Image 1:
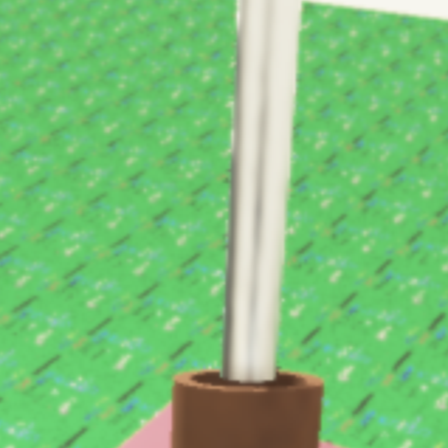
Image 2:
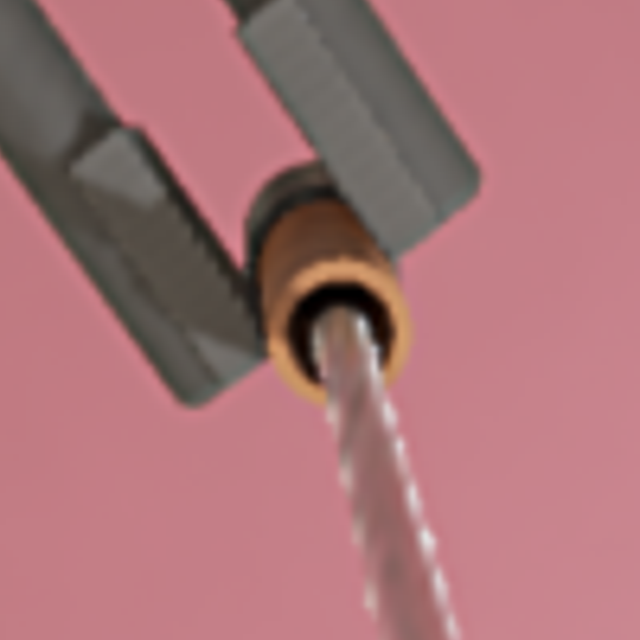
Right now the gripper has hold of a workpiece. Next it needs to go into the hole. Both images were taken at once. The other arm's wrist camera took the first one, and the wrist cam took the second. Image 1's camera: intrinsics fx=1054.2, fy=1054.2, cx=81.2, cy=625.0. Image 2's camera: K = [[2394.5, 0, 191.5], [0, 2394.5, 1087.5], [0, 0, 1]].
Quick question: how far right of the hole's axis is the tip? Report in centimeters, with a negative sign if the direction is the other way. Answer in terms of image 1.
0.00
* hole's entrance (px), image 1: (247, 378)
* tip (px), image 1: (248, 377)
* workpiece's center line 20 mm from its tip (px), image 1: (262, 125)
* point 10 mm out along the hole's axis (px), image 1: (254, 258)
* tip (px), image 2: (340, 335)
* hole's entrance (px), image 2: (340, 335)
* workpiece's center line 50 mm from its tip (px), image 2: (378, 485)
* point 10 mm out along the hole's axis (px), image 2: (346, 360)
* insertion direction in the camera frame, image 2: [0.00, -0.49, 0.87]
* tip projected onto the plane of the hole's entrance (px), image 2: (340, 335)
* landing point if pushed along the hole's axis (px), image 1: (247, 378)
